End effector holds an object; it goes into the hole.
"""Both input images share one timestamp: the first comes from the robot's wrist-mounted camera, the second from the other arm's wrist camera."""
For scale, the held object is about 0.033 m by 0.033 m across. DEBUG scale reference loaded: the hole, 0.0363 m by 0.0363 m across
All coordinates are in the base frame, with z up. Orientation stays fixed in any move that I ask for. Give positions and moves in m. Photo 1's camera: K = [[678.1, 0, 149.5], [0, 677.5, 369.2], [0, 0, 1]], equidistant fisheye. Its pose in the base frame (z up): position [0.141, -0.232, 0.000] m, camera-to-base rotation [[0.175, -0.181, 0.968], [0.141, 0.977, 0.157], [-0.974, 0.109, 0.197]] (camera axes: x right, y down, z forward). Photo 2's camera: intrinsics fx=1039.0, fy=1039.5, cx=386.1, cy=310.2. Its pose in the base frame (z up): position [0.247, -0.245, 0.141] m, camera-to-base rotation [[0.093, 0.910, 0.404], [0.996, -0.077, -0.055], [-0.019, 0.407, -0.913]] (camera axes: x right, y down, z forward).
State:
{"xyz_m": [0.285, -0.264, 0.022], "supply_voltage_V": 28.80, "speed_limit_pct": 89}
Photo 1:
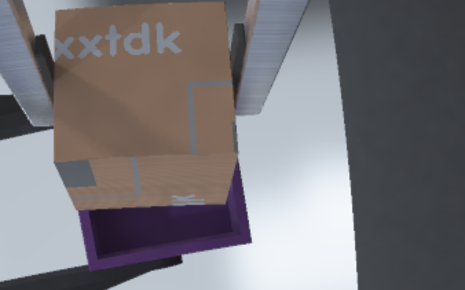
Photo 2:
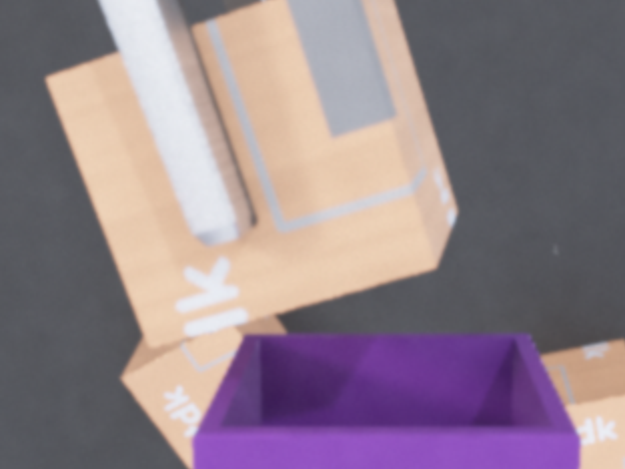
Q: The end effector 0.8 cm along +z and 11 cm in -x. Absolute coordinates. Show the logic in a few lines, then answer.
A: Now at [0.285, -0.264, 0.022]
Move by [-0.110, 0.000, 0.008]
x: 0.285 - 0.110 = 0.175
y: -0.264 + 0.000 = -0.264
z: 0.022 + 0.008 = 0.030
=> [0.175, -0.264, 0.030]
